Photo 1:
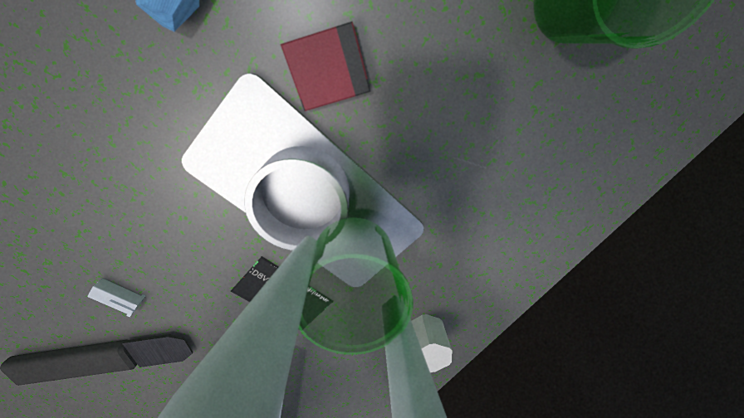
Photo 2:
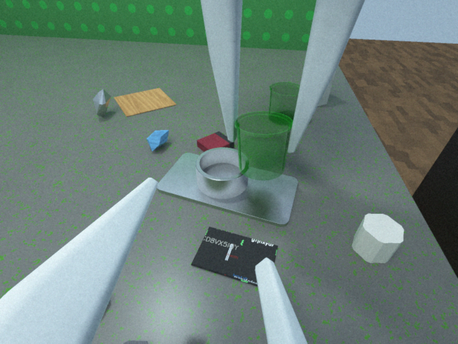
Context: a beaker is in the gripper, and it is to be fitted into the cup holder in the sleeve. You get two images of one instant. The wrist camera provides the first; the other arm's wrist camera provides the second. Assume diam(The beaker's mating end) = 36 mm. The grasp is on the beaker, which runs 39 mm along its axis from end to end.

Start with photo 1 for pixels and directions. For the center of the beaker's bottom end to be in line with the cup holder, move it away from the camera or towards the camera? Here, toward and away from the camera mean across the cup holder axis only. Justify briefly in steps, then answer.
Photo 1: leading end at [353, 253], cup holder at [296, 208]
Photo 2: leading end at [261, 167], cup holder at [222, 162]
Let g be the gap along the axis, d the offset away from photo 1's camera, and s the offset to the right in photo 1
s ≈ 28.5 mm
In photo 1 it looks 10.2 mm out along the axis: 0.47 g + 0.86 d - 0.19 s = 10.2
In photo 2 it looks -3.9 mm out along the axis: 0.79 g - 0.6 d + 0.11 s = -3.9
Solving: g = 3.5 mm, d = 16.3 mm
So: towards
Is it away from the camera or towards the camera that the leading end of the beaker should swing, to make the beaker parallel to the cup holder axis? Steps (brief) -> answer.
Leading end at [353, 253]
30 mm back along its center line: [353, 292]
If it were straight, that would be at [353, 299]
The difference has a component of 6.7 px towards the camera
At about 2.09 px/mm, that's 6.7 / 2.09 = 3.2 mm
Its tail end leans asin(3.2 / 30) = 6° that way, so its leading end points away from the camera
So: towards
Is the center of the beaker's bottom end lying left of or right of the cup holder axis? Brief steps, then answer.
Leading end at [353, 253], cup holder at [296, 208]
Gap along the axis ≈ 3.5 mm
Pushed straight in, it lands at [353, 249]
Its miss has a component of 63.1 px right
Scale that way ≈ 2.21 px/mm
Offset = 63.1 / 2.21 = 28.6 mm
So: right
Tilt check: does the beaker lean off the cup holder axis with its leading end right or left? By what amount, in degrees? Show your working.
Leading end at [353, 253]
30 mm back along its center line: [353, 292]
If it were straight, that would be at [353, 299]
The difference has a component of 1.6 px left
At about 2.66 px/mm, that's 1.6 / 2.66 = 0.6 mm
Its tail end leans asin(0.6 / 30) = 1° that way, so its leading end points right
So: right, 1°
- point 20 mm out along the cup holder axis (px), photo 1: [287, 232]
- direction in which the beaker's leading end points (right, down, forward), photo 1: [-0.05, -0.34, 0.94]
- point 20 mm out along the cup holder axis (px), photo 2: [222, 142]
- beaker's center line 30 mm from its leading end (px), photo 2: [263, 132]
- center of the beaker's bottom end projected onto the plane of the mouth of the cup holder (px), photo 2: [261, 170]
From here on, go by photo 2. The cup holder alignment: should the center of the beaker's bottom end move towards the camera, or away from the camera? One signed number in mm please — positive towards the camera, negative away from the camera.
-7.9
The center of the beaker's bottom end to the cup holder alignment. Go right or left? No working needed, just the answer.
left
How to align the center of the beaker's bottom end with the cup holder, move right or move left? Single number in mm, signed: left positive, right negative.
32.0
